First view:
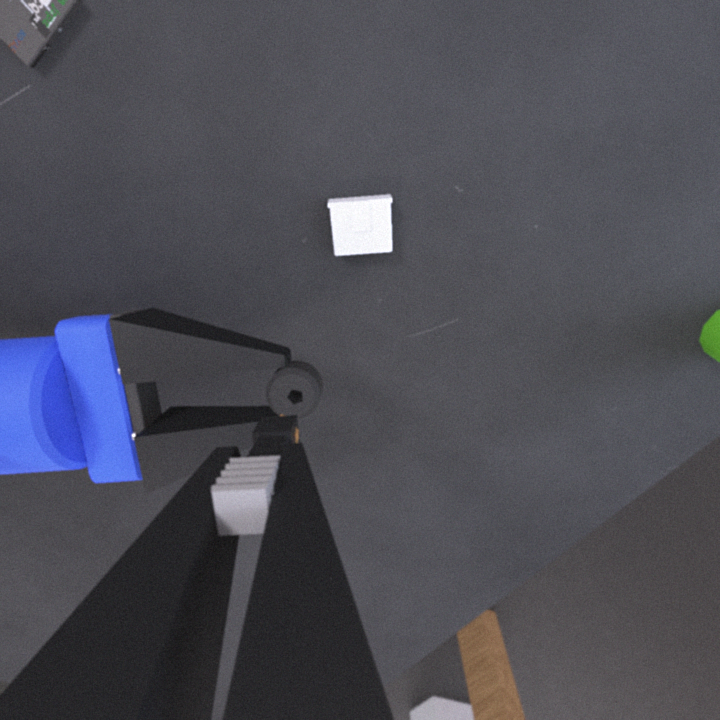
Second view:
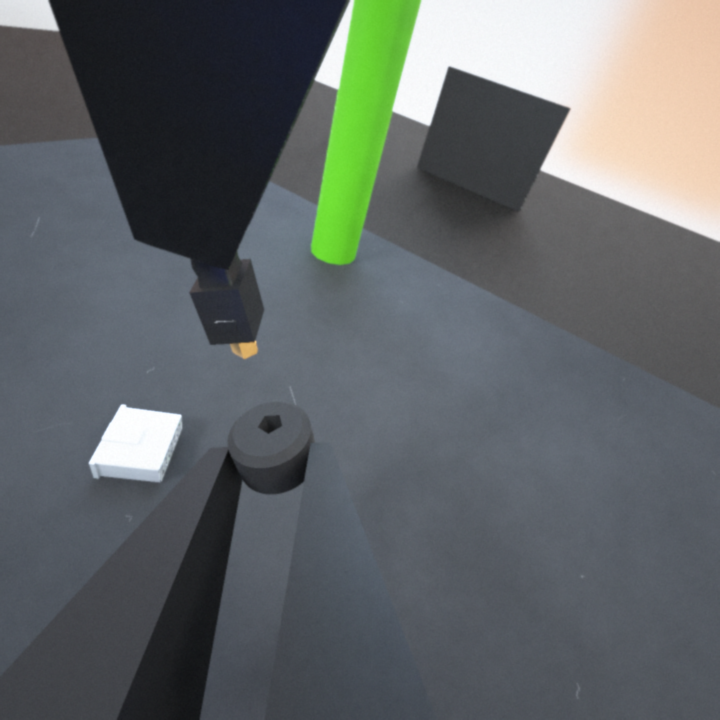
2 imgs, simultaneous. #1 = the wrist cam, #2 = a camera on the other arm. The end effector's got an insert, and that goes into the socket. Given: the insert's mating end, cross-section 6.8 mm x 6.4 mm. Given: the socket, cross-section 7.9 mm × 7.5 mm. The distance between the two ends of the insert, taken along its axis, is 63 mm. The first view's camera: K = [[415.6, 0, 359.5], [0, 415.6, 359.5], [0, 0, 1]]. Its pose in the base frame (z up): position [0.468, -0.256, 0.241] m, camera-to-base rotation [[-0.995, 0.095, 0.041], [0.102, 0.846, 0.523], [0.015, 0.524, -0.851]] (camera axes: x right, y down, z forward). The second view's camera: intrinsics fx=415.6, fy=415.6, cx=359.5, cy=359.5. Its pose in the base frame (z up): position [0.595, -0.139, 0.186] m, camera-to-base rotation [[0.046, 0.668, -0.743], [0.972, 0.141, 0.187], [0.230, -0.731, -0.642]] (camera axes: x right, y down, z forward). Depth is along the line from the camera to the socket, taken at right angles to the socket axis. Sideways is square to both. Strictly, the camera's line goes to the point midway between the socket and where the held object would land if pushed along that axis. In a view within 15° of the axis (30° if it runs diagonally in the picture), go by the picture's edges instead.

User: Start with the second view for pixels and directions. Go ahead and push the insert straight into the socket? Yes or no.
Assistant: Yes. It's lined up and straight, so push it straight in.
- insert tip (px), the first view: (284, 420)
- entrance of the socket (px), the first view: (295, 396)
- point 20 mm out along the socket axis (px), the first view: (288, 412)
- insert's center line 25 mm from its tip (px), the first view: (271, 448)
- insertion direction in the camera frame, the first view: [0.01, -0.25, 0.97]
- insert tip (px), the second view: (247, 351)
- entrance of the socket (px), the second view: (270, 423)
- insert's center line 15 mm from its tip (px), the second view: (231, 305)
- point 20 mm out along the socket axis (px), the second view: (255, 378)
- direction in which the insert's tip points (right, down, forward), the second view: [0.07, 0.75, 0.66]
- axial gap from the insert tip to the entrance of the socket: 29.7 mm
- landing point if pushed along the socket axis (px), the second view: (270, 422)
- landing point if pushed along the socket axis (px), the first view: (296, 396)

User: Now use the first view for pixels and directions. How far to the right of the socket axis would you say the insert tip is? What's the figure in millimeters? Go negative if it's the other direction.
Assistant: 0.2
